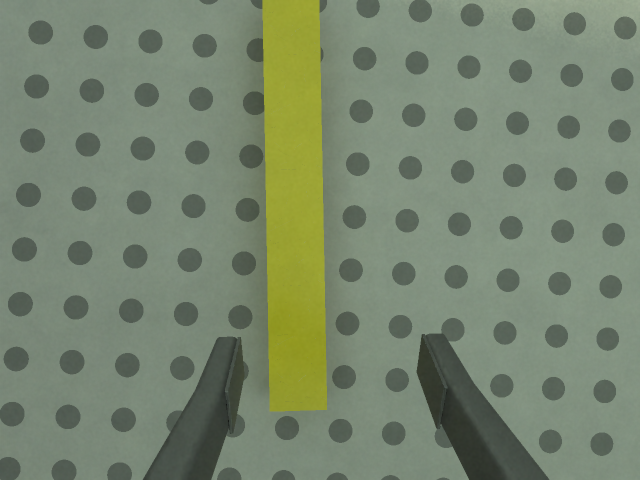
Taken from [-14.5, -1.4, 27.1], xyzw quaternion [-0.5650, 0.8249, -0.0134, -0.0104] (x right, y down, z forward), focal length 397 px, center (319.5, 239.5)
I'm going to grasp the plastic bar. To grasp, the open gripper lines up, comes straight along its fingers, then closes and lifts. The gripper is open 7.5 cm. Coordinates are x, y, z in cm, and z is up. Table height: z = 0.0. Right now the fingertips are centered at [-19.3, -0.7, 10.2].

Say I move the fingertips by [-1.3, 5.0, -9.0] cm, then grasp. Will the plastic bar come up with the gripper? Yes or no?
No

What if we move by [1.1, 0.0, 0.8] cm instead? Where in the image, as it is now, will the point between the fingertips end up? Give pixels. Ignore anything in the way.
[322, 335]
